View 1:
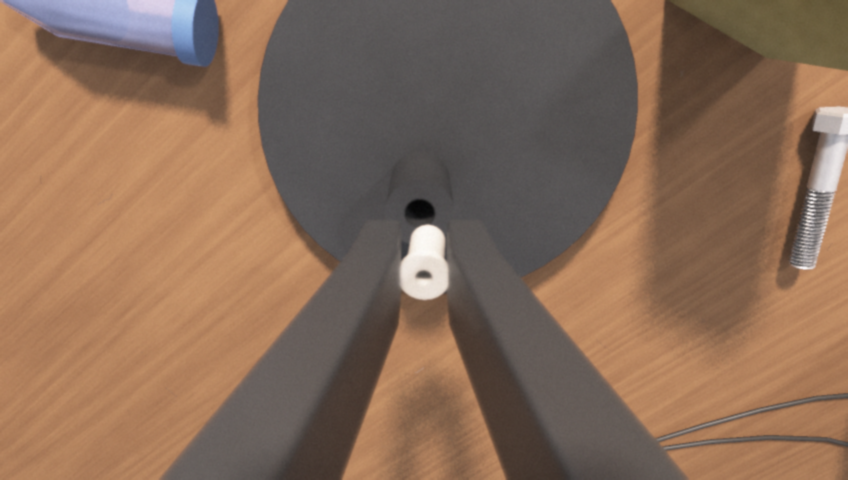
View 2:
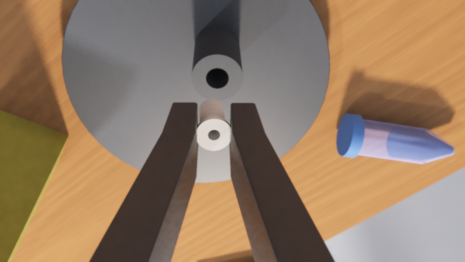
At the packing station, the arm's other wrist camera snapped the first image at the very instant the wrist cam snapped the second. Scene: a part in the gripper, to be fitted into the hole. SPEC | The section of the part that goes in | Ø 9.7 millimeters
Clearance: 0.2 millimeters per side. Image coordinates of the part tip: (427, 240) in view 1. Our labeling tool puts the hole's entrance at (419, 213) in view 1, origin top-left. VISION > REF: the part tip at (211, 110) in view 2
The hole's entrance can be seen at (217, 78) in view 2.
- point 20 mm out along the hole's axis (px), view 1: (419, 237)
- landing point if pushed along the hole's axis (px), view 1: (427, 209)

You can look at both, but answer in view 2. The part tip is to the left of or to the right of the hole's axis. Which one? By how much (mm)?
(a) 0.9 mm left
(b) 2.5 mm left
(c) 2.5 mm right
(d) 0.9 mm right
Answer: b
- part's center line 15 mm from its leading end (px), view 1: (424, 267)
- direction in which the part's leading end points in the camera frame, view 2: [-0.09, -0.49, 0.87]

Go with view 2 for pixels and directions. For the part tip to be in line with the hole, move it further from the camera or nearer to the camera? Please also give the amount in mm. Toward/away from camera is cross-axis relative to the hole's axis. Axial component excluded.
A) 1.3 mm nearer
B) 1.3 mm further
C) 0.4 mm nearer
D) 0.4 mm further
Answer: A

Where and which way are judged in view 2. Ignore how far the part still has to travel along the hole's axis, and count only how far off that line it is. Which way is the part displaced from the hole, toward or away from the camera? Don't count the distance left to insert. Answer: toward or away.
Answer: away

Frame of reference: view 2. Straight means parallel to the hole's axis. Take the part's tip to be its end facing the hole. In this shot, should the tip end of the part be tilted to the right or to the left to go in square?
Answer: It should be tilted to the right.

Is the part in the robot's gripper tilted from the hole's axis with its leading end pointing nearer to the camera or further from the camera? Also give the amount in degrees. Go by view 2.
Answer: further, 4.0°
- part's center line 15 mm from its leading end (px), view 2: (213, 128)
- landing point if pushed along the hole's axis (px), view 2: (211, 81)
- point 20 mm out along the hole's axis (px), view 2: (217, 100)

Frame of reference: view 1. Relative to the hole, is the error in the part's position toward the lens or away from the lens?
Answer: Toward the lens

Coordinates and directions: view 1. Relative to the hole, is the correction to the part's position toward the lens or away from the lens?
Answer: Away from the lens
